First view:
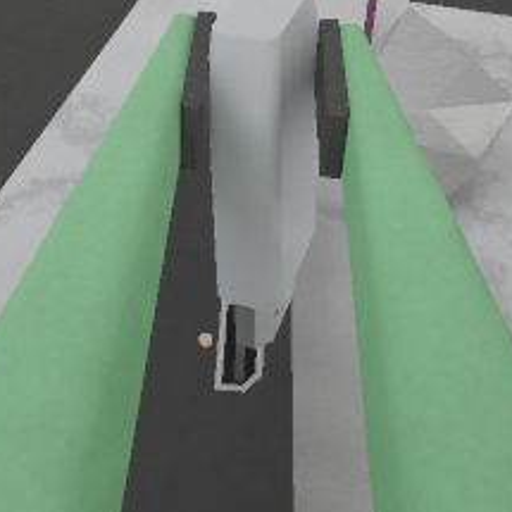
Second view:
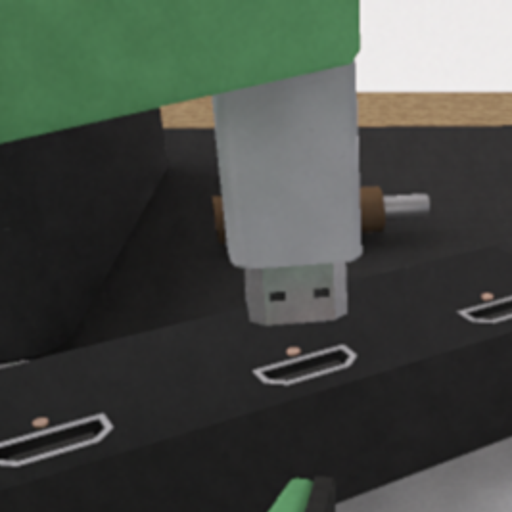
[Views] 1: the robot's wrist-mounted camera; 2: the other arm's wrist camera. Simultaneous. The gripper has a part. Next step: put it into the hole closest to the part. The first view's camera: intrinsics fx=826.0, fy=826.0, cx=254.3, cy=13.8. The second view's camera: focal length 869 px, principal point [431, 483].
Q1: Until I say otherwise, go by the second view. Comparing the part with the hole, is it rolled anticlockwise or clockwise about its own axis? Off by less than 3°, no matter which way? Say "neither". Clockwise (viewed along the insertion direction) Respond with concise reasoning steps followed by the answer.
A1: Across its lower end, its midline runs from [250, 322] to [346, 313]
Matched to the hole, that would run from [254, 327] to [341, 308]
So it's rolled about 18° clockwise
So: clockwise

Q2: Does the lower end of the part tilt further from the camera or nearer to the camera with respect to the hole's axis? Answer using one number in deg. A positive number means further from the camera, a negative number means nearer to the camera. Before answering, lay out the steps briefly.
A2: If it were straight, the part would be seen about 64° from end-on
It's seen about 69° from end-on
Its tail end leans 69 - 64 = 5° further from the camera, so its lower end points nearer to the camera
So: -5

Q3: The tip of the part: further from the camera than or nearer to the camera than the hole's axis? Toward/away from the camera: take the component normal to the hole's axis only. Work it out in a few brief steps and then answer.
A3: The second view: lower end at [299, 318], hole at [309, 366]
The first view: lower end at [269, 310], hole at [240, 342]
Let g be the gap along the axis, d the offset away from the second view's camera, and s the offset to the right in the second view
s ≈ -1.0 mm
In the second view it looks 7.0 mm out along the axis: 0.88 g + 0.48 d = 7.0
In the first view it looks 3.7 mm across the axis (right is positive): -0.9 d + 0.43 s = 3.7
Solving: g = 10.5 mm, d = -4.6 mm
So: nearer
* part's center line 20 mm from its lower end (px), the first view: [267, 196]
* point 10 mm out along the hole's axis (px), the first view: [243, 295]
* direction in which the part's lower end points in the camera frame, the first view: [0.02, 0.89, 0.45]
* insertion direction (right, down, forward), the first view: [-0.05, 0.87, 0.49]
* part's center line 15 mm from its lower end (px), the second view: [292, 212]
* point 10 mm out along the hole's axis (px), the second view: [304, 307]
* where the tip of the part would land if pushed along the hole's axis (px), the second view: [303, 381]
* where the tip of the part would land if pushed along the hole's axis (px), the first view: [264, 360]
